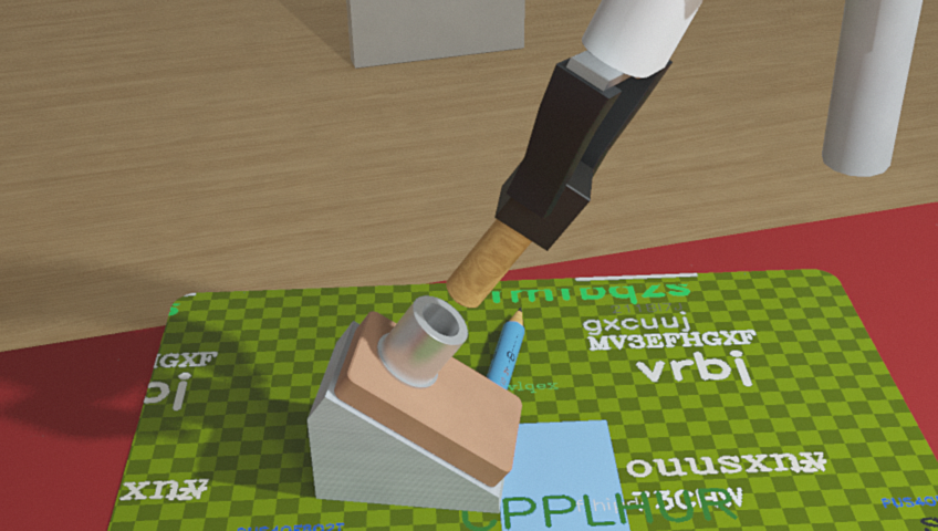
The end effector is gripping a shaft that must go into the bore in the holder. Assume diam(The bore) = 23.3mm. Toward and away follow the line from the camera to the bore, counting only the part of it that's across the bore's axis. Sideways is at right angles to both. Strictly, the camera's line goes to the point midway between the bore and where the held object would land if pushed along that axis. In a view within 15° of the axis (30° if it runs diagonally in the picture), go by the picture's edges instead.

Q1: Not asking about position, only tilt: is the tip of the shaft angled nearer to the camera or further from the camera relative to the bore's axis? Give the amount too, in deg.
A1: 0°
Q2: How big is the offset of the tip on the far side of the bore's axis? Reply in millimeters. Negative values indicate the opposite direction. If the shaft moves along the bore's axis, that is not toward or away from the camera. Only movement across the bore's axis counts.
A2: -1
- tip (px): (461, 294)
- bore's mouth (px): (440, 319)
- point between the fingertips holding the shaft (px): (547, 190)
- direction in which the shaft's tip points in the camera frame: [-0.55, 0.66, 0.51]
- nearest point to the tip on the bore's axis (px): (462, 294)
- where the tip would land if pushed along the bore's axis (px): (440, 320)
